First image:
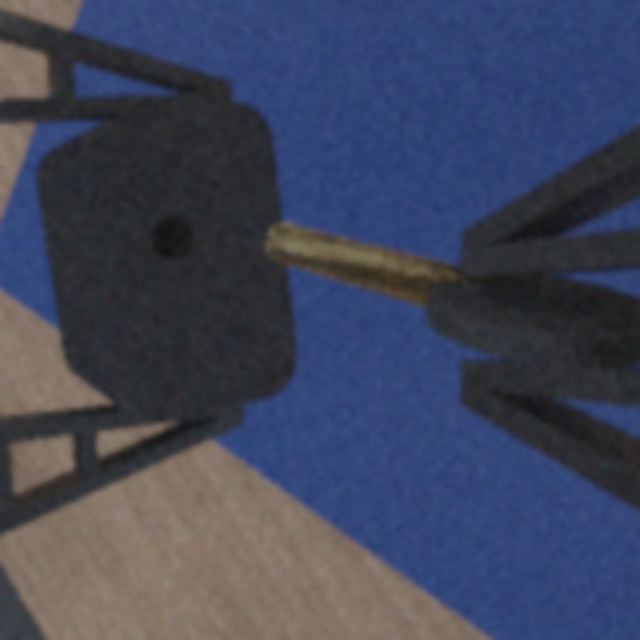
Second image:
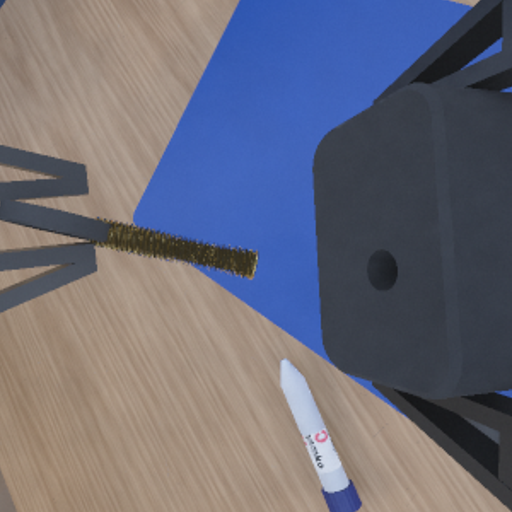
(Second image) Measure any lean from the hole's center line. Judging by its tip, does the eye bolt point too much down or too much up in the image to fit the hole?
down
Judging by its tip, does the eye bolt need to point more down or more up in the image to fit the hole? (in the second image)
up
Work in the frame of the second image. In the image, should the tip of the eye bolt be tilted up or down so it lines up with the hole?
up
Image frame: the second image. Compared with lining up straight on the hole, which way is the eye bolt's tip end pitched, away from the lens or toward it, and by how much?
Toward the lens, 18.1°
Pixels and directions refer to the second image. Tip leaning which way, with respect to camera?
Toward the camera.
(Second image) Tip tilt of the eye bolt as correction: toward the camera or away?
As correction, the tip should be tilted 18.1° away from the camera.
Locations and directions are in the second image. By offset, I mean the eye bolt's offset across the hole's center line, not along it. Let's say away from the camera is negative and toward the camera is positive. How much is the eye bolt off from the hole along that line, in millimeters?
-6.1 mm
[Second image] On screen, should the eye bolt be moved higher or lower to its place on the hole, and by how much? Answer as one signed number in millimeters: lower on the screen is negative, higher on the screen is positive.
-1.0 mm
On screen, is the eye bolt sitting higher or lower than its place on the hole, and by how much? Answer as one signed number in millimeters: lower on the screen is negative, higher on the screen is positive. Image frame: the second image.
+1.0 mm
